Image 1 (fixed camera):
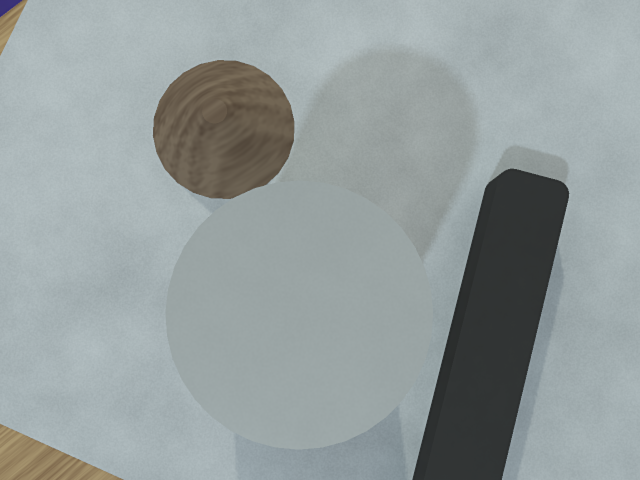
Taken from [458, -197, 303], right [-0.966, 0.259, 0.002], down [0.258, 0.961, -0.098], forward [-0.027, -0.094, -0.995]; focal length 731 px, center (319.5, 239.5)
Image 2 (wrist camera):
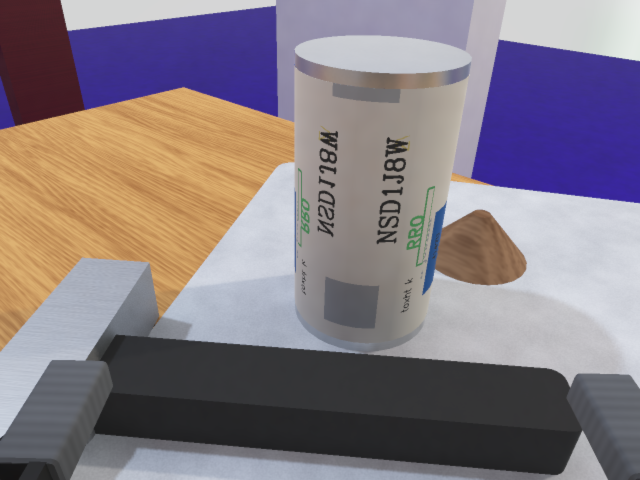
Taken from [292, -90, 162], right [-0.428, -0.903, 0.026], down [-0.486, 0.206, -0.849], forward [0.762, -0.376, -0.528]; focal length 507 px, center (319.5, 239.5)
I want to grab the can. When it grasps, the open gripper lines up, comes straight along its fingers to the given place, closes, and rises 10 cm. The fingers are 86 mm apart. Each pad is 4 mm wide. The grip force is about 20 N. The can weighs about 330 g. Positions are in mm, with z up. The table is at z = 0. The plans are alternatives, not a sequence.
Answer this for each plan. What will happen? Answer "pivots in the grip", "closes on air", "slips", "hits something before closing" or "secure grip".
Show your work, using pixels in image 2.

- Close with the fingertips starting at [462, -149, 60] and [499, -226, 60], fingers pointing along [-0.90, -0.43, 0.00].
Open fingertips: [265, 219] and [381, 158]
Their height above the table: 60 mm
Way in: clear.
The fingers overlap it by 12 mm from their tips.
They meet a corner or a slope.
That's too steep for friction to hold.
Answer: slips

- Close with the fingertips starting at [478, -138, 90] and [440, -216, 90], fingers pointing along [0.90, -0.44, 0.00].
Open fingertips: [222, 140] and [443, 146]
Their height above the table: 90 mm
Way in: a finger hits the can at [446, 160].
Answer: hits something before closing

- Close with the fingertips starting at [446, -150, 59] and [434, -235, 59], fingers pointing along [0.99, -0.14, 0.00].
Open fingertips: [283, 240] and [478, 212]
Their height above the table: 59 mm
Way in: clear.
The fingers overlap it by 10 mm from their tips.
They meet a corner or a slope.
That's too steep for friction to hold.
Answer: slips

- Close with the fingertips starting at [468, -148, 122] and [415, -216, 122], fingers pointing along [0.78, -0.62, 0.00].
Open fingertips: [252, 58] and [507, 79]
Their height above the table: 122 mm
Way in: clear.
The fingers overlap it by 7 mm from their tips.
They meet a corner or a slope.
That's too steep for friction to hold.
Answer: slips

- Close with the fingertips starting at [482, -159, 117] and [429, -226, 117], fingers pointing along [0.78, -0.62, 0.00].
Open fingertips: [265, 60] and [498, 79]
Their height above the table: 117 mm
Way in: clear.
The fingers overlap it by 24 mm from their tips.
Width at the pads: 62 mm
Once gripped, the pads press on it about 15° from head-on.
Weight: about 330 g
Center of mass: [369, 196]
The pads can hold that.
Answer: secure grip

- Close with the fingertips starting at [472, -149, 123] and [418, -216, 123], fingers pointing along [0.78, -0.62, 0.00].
Open fingertips: [250, 51] and [502, 71]
Their height above the table: 123 mm
Way in: clear.
The fingers overlap it by 9 mm from their tips.
They meet a corner or a slope.
That's too steep for friction to hold.
Answer: slips
